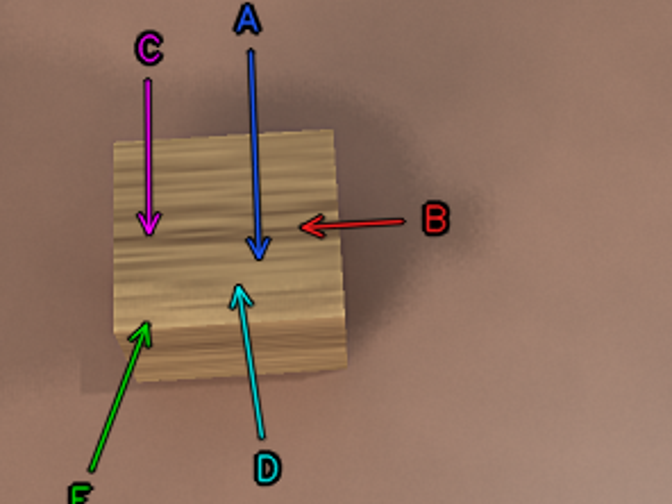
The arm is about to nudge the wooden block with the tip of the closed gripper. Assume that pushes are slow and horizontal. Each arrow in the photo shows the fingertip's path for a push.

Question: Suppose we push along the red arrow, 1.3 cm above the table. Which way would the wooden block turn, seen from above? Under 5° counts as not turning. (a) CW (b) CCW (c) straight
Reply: b
